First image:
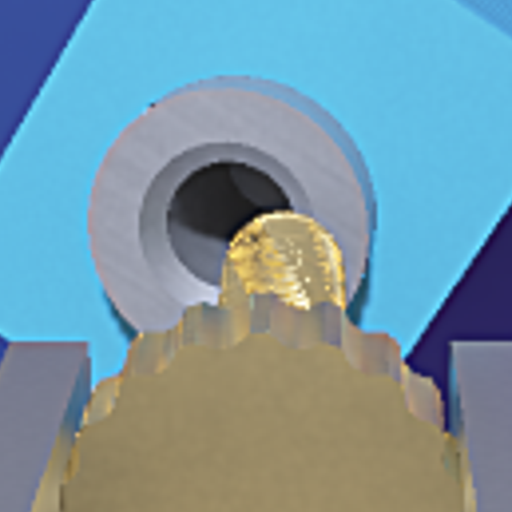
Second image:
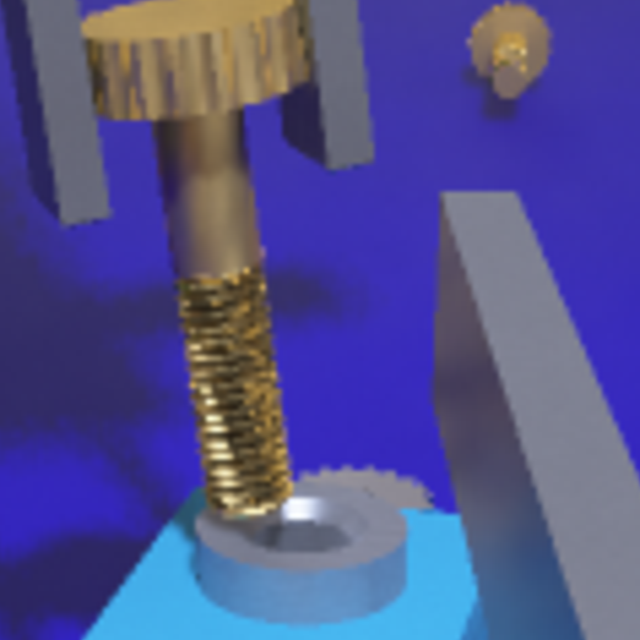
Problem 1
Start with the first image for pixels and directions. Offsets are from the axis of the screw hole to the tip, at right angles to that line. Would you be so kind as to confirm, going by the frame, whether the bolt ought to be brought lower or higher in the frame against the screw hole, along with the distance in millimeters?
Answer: Higher, 2.4 mm

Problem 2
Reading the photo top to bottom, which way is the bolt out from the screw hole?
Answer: Toward the bottom

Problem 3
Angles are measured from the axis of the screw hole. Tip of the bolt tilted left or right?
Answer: Left

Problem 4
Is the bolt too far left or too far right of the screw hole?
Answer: right

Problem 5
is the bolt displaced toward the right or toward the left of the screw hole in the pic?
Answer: toward the right

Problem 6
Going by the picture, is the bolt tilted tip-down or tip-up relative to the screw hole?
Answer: tip-up

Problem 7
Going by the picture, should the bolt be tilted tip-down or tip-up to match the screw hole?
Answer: tip-down
